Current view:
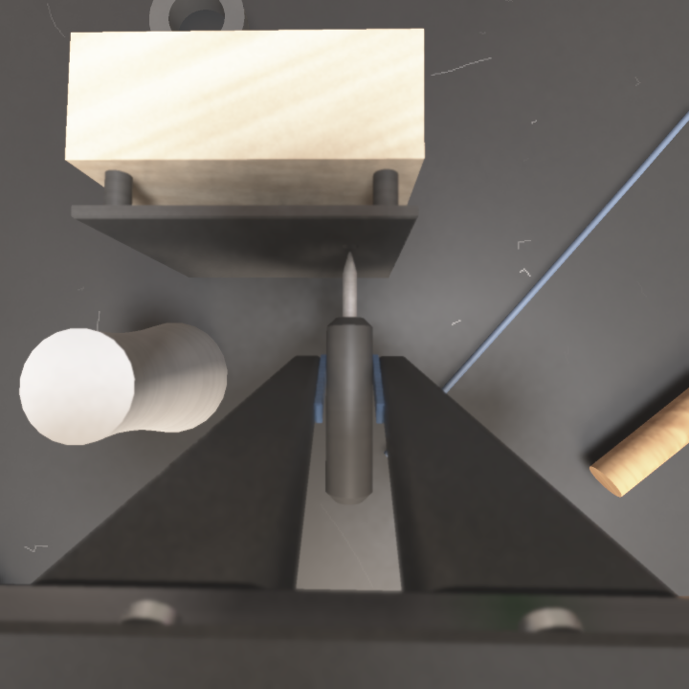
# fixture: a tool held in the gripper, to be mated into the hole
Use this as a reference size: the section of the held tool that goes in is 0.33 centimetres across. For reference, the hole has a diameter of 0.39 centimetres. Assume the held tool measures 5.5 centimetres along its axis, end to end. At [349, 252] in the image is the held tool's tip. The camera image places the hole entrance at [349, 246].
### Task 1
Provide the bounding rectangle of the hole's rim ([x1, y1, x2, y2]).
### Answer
[341, 244, 358, 248]

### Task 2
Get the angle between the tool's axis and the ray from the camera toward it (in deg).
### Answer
74

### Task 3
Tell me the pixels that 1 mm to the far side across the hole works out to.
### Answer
1.2

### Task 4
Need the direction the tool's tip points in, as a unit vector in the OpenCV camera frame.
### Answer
[0.01, -1.00, 0.06]

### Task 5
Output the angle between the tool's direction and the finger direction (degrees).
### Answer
59

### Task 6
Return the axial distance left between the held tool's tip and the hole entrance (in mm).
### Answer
1.4

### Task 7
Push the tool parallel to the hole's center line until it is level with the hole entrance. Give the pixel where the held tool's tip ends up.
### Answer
[349, 246]

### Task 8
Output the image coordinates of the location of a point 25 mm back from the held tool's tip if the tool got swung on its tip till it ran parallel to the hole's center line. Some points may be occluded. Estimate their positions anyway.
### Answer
[349, 361]

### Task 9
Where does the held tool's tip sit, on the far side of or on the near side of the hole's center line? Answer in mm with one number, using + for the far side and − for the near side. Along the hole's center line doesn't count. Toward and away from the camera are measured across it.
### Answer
-0.1

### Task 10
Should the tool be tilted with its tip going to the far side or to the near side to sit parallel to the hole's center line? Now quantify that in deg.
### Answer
0°

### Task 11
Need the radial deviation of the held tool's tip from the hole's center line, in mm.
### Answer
0.1
